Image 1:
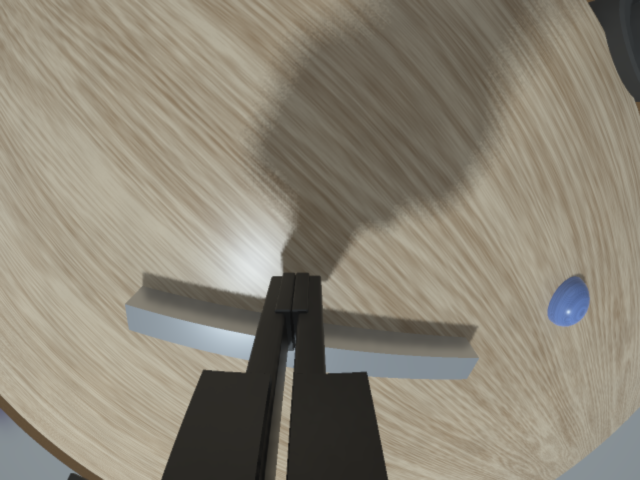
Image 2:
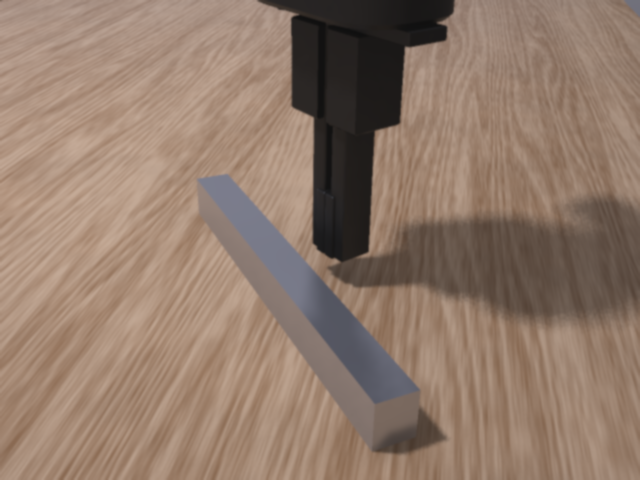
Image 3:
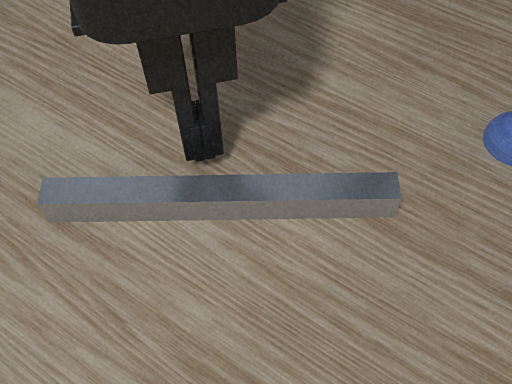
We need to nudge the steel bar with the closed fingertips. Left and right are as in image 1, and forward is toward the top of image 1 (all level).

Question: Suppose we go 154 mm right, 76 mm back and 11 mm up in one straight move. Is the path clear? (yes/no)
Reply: no
